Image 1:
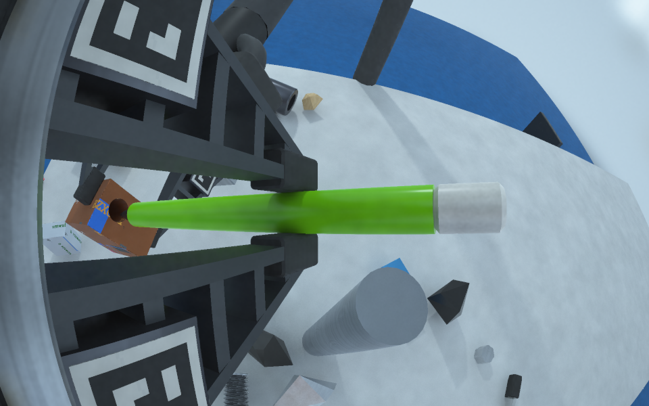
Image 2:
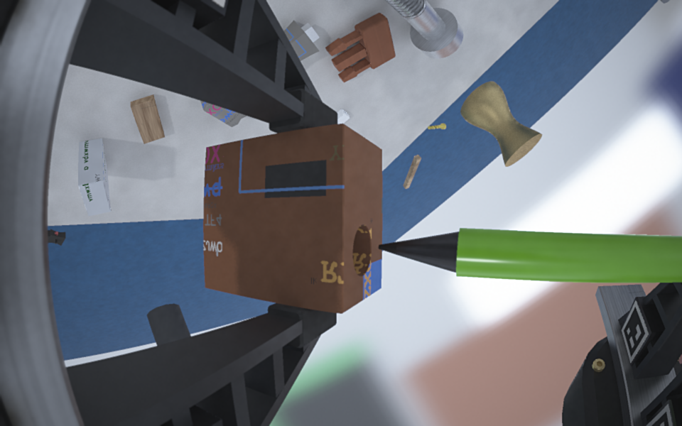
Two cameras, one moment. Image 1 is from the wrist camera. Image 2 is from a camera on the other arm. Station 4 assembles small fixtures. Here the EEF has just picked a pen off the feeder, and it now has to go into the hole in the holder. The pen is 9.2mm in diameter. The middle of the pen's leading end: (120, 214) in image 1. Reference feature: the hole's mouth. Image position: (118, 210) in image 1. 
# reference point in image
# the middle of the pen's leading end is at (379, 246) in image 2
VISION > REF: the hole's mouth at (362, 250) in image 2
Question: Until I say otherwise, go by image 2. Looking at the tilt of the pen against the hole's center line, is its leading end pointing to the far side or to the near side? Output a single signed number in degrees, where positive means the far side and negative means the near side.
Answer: -1
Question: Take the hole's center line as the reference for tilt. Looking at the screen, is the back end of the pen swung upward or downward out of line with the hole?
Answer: downward
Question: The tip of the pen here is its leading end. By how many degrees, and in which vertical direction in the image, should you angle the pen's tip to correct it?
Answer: 2° down
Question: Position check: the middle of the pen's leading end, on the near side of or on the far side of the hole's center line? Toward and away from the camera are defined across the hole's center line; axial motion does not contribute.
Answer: far side
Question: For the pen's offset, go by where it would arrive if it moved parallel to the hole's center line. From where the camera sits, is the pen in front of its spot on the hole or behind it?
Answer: behind
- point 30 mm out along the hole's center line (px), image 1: (154, 210)
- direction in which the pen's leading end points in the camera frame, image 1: [-0.90, 0.03, 0.44]
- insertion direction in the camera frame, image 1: [-0.91, 0.02, 0.41]
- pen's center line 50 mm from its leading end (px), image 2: (623, 258)
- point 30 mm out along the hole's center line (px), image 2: (518, 254)
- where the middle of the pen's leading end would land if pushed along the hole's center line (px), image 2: (365, 246)
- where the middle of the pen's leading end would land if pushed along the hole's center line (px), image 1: (118, 214)
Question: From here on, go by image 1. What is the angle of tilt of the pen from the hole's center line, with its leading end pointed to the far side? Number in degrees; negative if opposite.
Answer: +2
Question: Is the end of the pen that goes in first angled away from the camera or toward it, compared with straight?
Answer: away
